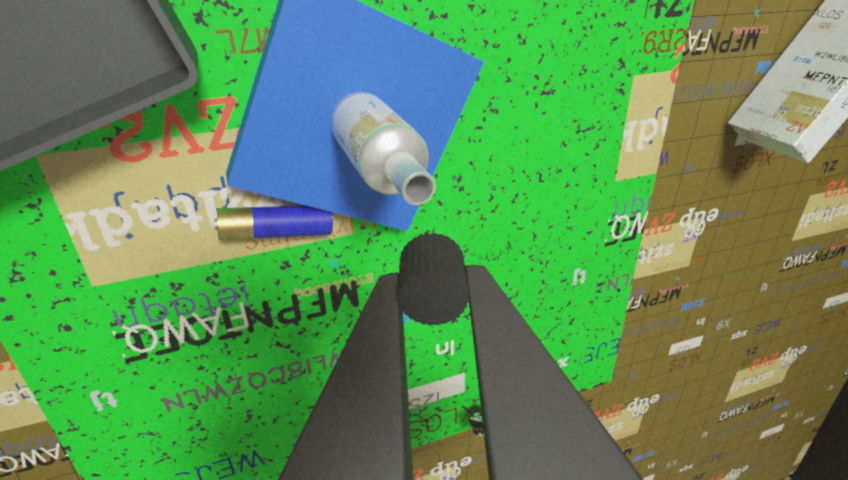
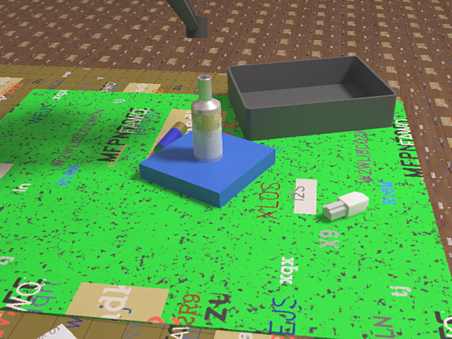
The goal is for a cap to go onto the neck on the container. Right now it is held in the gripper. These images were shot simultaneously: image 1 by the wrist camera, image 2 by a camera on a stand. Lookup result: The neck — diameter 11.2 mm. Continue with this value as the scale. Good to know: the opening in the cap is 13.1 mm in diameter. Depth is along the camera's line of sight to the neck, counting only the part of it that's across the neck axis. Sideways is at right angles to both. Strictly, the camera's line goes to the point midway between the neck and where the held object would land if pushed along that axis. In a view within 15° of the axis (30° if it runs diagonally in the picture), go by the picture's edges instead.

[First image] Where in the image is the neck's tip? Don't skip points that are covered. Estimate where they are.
[419, 189]
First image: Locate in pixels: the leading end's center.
[431, 260]
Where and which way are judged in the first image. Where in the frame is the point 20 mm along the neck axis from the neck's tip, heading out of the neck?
[443, 217]
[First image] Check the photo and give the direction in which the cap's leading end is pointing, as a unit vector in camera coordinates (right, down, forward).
[-0.02, -0.53, 0.85]
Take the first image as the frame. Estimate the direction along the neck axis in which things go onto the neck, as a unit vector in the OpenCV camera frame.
[-0.35, -0.47, 0.81]
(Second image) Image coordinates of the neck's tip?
[204, 77]
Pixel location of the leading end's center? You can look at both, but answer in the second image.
[196, 37]
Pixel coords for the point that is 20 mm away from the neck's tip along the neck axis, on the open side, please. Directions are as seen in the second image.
[203, 53]
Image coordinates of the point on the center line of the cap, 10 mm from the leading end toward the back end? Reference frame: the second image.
[196, 25]
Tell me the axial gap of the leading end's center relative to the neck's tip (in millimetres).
30.3
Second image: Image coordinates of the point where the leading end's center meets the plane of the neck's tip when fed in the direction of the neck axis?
[198, 73]
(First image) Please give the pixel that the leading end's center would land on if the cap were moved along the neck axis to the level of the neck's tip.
[396, 211]
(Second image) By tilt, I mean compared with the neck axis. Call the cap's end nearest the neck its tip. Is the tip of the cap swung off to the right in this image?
No.
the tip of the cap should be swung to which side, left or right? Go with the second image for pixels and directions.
right
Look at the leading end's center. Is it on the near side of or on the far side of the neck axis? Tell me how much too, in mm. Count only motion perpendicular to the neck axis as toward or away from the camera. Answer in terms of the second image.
8.8 mm to the far side
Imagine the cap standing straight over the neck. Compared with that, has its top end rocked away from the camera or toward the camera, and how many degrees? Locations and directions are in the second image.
Away from the camera, 19.3 degrees.
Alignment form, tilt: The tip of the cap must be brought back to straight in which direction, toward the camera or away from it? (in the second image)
The tip must be brought back 19.3° away from the camera.
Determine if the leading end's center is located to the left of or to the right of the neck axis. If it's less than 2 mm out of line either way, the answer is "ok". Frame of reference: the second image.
left
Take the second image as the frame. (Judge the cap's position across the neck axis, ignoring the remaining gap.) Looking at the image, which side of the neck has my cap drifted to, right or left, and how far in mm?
Left, 4.5 mm
